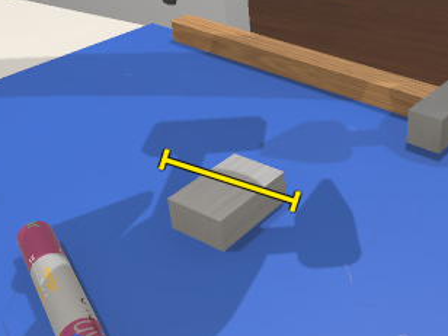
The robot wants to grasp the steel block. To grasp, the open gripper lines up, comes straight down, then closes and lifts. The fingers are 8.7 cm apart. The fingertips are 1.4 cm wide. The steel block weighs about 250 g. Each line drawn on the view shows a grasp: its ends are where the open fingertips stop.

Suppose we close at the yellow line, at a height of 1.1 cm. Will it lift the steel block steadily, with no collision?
Yes.
